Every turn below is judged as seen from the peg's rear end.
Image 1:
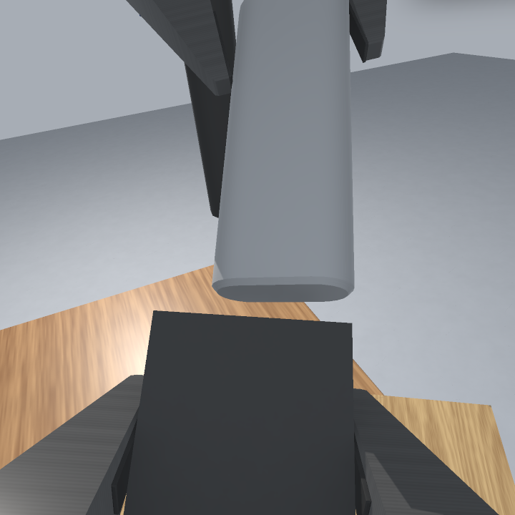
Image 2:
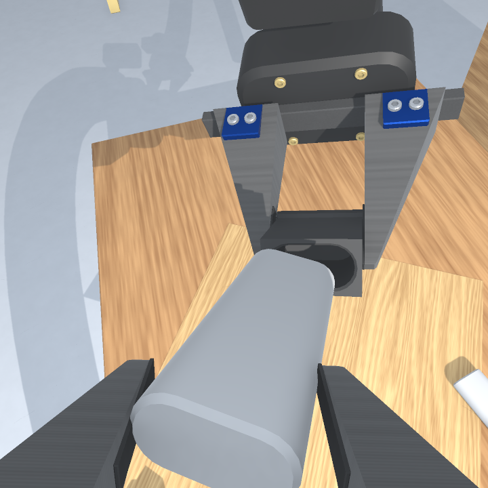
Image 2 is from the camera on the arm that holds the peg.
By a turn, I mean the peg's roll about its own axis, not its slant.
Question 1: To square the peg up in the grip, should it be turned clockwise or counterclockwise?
Counterclockwise

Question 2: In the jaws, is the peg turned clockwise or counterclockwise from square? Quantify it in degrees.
Clockwise, 10°
